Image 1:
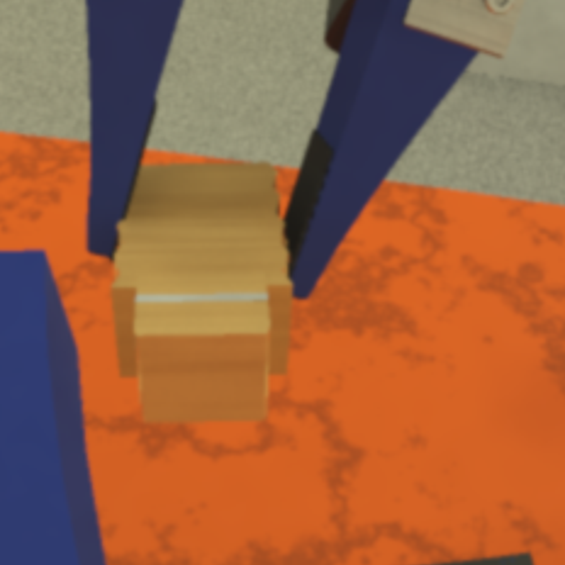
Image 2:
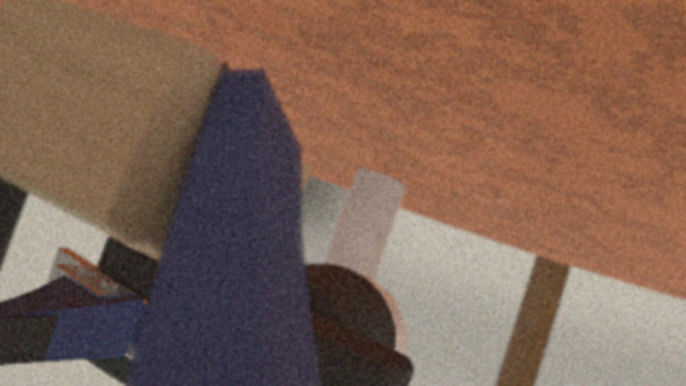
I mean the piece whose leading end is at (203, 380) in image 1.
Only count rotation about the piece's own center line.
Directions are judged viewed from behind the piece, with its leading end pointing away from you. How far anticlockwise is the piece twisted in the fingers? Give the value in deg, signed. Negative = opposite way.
-18
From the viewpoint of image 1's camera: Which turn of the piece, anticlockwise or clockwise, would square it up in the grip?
Clockwise
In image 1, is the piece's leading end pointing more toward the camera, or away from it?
Toward
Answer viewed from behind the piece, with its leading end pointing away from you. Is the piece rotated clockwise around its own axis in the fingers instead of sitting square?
Yes
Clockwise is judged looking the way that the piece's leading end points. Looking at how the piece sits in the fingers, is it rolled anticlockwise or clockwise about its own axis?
Clockwise
